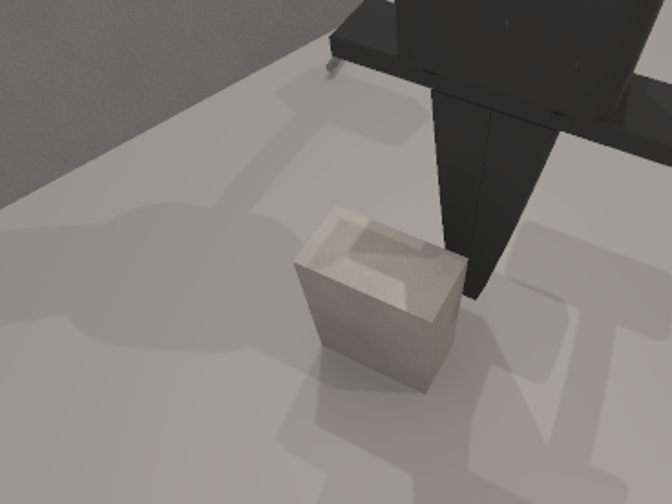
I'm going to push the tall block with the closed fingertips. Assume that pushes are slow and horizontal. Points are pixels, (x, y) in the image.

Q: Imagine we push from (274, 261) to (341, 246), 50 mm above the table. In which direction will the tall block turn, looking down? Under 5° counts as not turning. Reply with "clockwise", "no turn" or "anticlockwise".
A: clockwise
